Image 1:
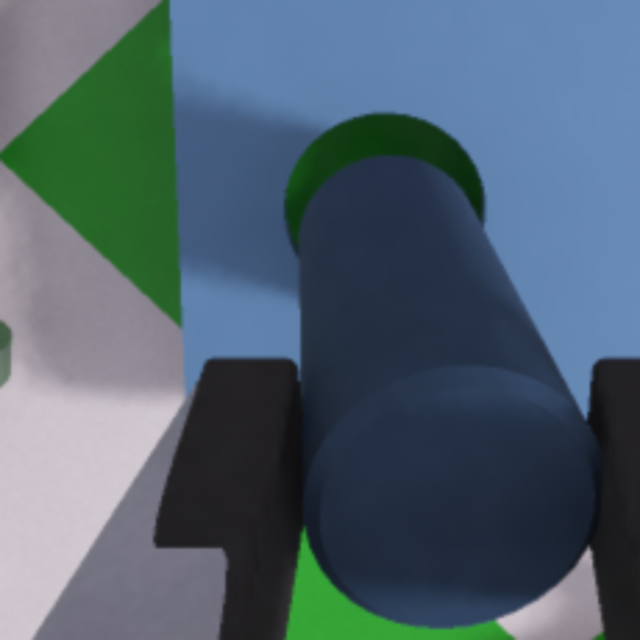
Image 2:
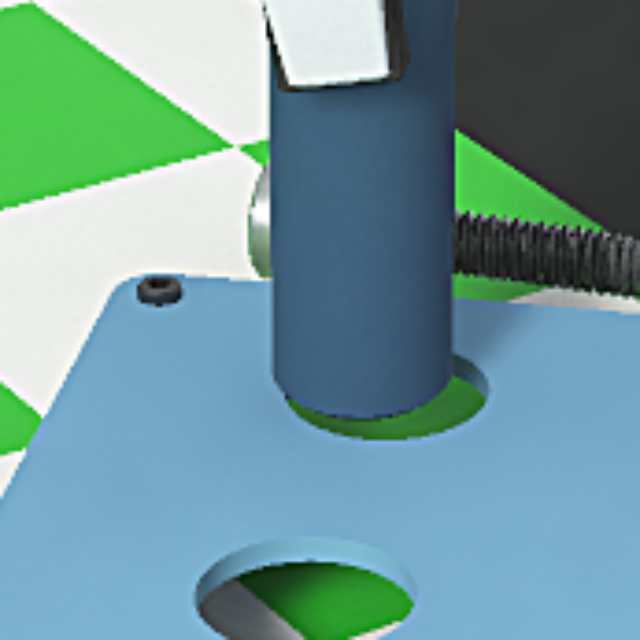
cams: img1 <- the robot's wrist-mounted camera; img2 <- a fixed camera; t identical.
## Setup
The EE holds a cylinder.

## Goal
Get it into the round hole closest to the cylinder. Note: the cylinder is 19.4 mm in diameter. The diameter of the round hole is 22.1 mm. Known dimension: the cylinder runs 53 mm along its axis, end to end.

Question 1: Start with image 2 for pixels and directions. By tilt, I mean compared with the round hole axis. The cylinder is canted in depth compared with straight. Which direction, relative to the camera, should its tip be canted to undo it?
Toward the camera

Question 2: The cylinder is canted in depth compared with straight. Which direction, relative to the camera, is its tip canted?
Away from the camera

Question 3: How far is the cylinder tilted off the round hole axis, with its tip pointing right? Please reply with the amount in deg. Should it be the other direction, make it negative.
-0.4

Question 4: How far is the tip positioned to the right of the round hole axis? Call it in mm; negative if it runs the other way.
-2.6

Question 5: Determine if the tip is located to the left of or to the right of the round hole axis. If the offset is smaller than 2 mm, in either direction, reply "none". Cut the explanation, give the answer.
Left
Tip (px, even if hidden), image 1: [388, 239]
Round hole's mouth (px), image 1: [385, 212]
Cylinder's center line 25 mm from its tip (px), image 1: [412, 332]
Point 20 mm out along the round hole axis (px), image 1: [392, 280]
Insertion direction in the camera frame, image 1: [-0.08, -0.37, 0.92]
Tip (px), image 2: [362, 377]
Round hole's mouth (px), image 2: [387, 389]
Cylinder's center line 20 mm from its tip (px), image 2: [362, 217]
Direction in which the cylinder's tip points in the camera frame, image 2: [-0.07, 0.85, 0.52]
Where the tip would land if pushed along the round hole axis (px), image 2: [362, 389]
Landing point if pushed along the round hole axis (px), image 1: [387, 234]
